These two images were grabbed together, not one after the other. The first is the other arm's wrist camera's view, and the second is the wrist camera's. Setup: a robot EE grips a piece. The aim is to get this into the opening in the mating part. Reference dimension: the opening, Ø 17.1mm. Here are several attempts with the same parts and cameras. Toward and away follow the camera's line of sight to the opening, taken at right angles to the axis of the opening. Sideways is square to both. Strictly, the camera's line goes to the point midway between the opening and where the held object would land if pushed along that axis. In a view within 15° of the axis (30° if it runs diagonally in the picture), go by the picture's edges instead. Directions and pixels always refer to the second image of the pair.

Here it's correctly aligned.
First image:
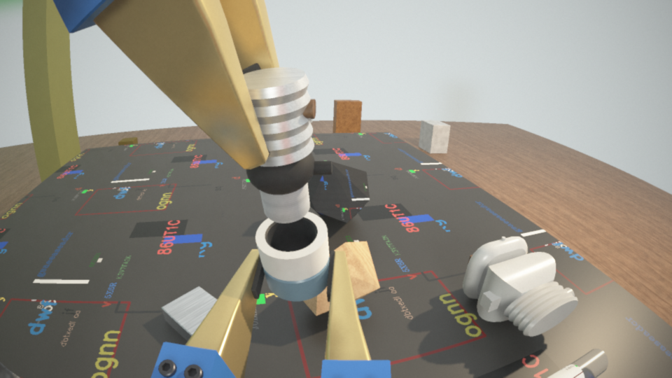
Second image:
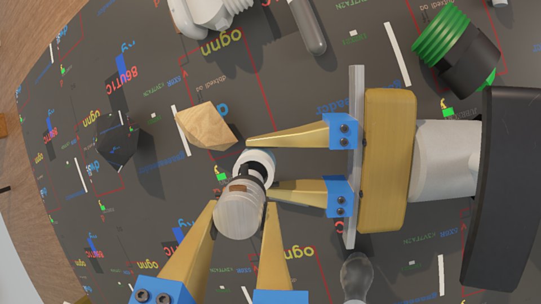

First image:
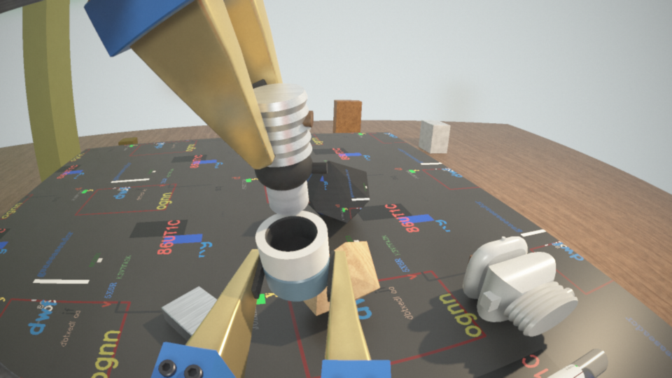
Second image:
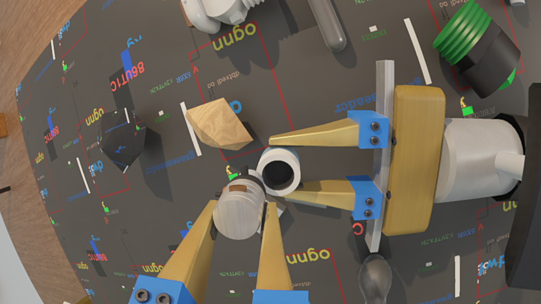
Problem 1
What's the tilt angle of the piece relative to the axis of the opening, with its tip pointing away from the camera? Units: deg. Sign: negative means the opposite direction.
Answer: 0
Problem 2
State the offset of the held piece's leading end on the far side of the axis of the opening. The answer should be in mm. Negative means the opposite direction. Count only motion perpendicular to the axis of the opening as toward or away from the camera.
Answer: +7.2
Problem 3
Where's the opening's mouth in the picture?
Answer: (278, 175)
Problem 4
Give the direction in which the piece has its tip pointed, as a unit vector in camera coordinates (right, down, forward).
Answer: [0.09, -0.28, 0.96]
